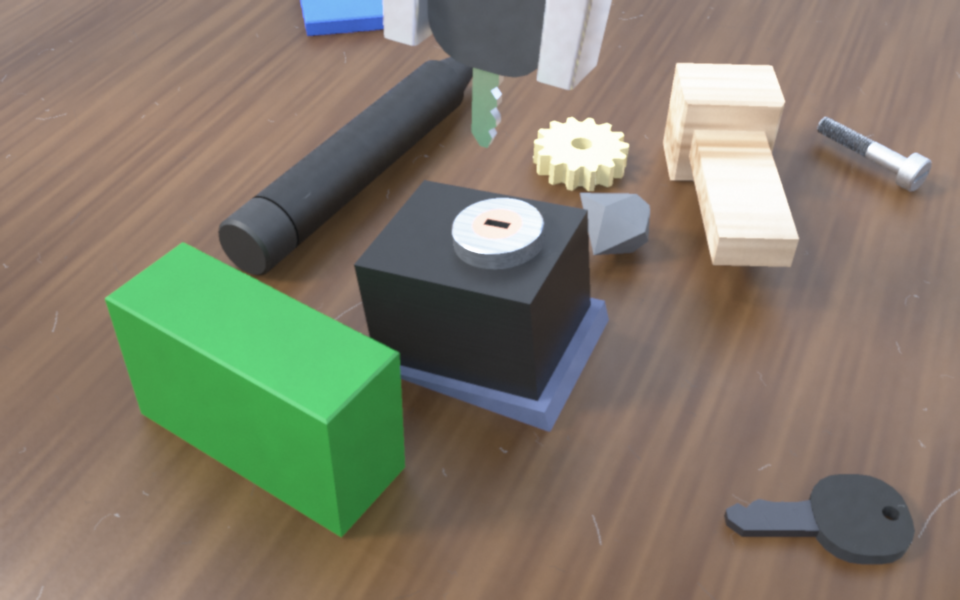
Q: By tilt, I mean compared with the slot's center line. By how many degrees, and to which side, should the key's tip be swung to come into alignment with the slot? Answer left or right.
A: 7 degrees, right

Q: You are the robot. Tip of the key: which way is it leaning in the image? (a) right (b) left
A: b

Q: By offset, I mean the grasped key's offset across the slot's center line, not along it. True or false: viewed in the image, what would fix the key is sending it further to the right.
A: True

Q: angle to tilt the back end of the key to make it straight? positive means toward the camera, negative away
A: -4°

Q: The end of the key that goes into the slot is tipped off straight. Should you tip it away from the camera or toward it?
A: toward
